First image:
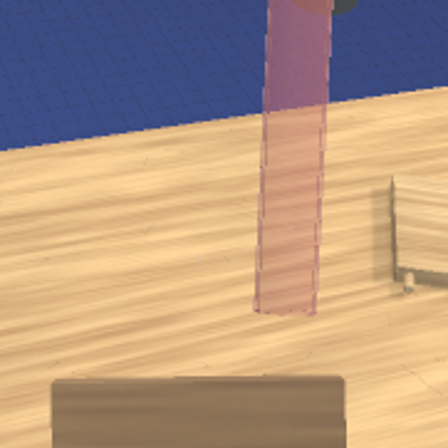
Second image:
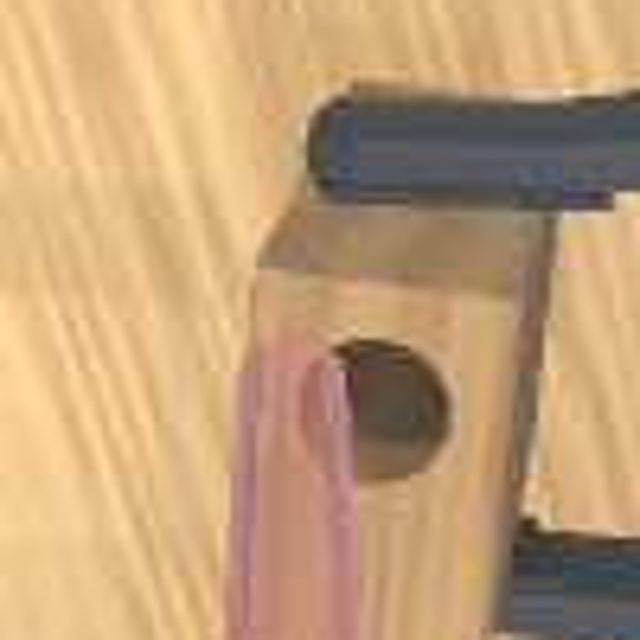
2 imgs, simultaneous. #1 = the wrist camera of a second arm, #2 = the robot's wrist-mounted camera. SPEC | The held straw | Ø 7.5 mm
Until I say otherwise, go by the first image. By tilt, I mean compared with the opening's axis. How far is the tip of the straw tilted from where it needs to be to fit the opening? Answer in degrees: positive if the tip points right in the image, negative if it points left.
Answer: -4°
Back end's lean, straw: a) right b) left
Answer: a
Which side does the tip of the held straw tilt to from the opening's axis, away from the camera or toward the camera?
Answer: Away
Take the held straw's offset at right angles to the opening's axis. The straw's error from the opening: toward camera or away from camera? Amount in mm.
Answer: Away from camera, 5.4 mm.
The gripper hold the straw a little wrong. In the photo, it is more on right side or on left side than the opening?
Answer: Right side
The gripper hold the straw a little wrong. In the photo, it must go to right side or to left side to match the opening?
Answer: Left side
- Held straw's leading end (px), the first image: [284, 312]
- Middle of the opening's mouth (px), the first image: [251, 375]
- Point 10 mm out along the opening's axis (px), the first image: [249, 288]
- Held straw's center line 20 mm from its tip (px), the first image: [293, 143]
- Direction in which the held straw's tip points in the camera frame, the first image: [-0.04, 0.99, 0.09]
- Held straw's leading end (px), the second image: [290, 383]
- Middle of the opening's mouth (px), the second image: [373, 412]
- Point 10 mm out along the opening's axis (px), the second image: [354, 467]
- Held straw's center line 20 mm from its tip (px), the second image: [291, 489]
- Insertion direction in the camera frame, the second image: [0.17, -0.26, 0.95]
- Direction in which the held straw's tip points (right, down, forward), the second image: [0.01, -0.22, 0.98]
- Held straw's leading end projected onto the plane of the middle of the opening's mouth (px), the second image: [307, 344]
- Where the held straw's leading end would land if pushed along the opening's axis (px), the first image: [286, 375]
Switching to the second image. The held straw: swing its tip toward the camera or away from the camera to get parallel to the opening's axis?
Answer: Toward
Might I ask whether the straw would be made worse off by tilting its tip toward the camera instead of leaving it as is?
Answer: No
